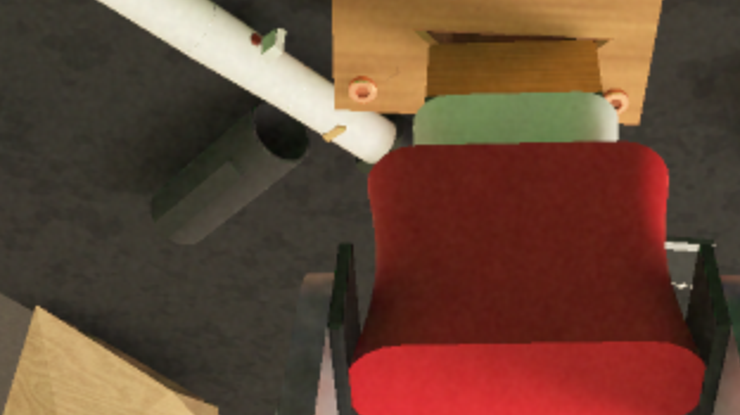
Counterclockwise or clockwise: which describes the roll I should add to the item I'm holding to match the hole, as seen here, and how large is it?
Clockwise, 5°.

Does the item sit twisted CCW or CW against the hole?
It sits twisted 5° CCW.
